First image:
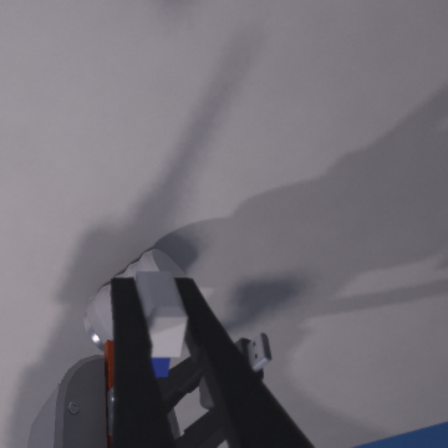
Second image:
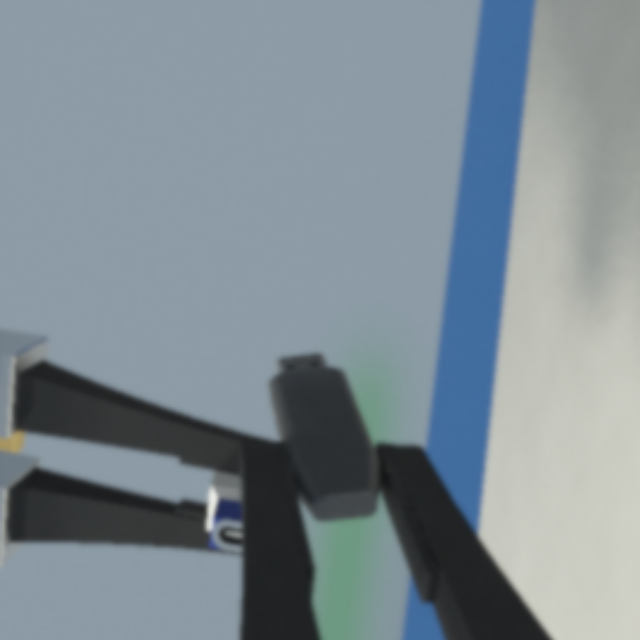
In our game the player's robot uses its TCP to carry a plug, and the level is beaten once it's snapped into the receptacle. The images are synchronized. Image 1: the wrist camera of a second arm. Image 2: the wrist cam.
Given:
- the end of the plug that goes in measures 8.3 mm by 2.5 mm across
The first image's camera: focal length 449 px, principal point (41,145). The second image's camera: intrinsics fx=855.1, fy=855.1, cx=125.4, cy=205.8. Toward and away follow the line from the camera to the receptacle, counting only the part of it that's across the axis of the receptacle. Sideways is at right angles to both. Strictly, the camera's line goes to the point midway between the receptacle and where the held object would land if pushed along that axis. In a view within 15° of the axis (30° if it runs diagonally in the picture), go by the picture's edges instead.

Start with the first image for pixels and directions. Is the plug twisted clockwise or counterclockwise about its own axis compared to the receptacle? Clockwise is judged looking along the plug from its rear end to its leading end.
counterclockwise
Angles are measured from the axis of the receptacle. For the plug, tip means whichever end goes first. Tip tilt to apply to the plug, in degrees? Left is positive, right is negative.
+20°
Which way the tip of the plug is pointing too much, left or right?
It points too much to the right.
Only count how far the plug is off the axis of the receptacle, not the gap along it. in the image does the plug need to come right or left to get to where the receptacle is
left
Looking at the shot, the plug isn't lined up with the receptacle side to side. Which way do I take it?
Left
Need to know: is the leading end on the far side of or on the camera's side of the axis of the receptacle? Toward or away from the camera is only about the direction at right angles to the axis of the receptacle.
far side
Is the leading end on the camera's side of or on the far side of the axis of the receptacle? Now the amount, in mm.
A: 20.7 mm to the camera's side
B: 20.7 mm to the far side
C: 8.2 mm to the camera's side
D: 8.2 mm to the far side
B
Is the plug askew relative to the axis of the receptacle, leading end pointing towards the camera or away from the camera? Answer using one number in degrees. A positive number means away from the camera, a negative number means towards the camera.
-3
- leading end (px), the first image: (266,345)
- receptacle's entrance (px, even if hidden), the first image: (151,357)
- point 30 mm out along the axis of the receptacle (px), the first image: (141,427)
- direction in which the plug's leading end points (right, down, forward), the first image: [0.26, -0.74, -0.61]
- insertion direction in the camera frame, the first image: [-0.02, -0.89, -0.45]
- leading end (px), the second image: (299,360)
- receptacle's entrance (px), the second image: (244,538)
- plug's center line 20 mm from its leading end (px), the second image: (323,437)
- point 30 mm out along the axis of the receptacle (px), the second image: (227,638)
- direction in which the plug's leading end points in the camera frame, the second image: [0.02, -0.37, 0.93]
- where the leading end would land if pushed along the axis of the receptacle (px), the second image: (300,355)
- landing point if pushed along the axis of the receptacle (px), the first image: (269,337)
